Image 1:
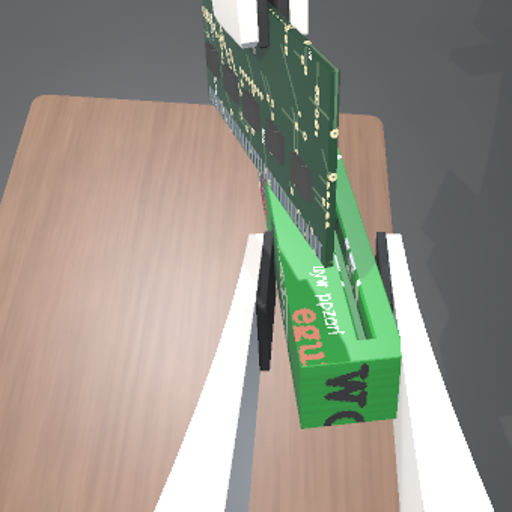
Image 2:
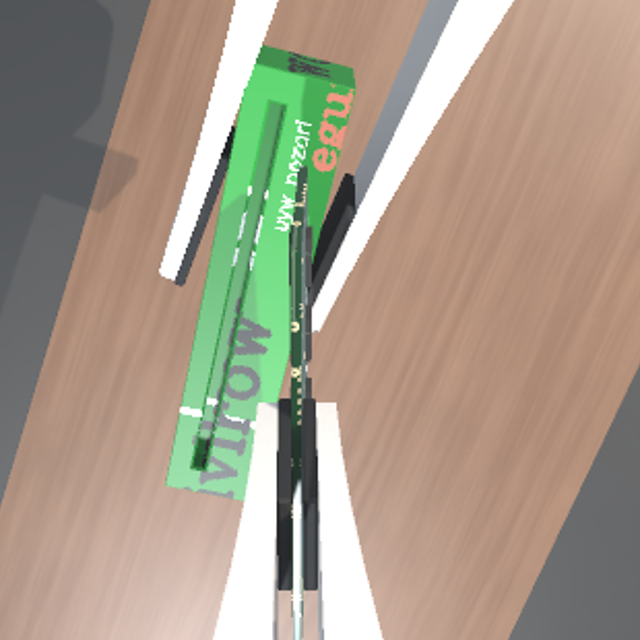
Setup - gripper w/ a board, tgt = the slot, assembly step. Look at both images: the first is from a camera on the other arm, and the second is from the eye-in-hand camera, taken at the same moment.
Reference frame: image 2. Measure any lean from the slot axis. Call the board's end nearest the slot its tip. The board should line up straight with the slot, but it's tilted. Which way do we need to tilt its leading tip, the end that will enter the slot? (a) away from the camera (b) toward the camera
a
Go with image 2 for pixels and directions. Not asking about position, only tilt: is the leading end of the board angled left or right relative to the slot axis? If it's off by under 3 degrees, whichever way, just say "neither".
neither
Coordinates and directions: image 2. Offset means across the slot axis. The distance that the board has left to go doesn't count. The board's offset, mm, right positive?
14 mm
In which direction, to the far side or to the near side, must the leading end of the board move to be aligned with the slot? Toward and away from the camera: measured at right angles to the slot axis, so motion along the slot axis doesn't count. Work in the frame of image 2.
near side
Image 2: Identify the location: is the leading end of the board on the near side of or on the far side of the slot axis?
far side
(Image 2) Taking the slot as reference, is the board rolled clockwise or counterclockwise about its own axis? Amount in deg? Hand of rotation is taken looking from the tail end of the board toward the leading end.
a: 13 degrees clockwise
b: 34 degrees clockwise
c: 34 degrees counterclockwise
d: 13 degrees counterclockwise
d
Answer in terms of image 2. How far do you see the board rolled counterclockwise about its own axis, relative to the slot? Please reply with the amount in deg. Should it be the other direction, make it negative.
+13
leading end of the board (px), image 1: [261, 169]
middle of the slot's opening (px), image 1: [332, 217]
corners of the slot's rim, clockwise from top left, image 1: [303, 133], [314, 132], [372, 334], [358, 335]
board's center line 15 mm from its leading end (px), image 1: [259, 101]
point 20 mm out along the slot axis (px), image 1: [334, 134]
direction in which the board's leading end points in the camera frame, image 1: [-0.03, 0.80, 0.60]
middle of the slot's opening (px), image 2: [234, 303]
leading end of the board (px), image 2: [303, 364]
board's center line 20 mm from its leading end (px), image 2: [299, 420]
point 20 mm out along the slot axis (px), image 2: [228, 349]
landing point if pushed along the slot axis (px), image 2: [303, 340]
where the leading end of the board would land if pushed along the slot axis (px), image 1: [262, 211]
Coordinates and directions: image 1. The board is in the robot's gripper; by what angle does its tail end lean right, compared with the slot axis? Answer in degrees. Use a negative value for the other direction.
+1
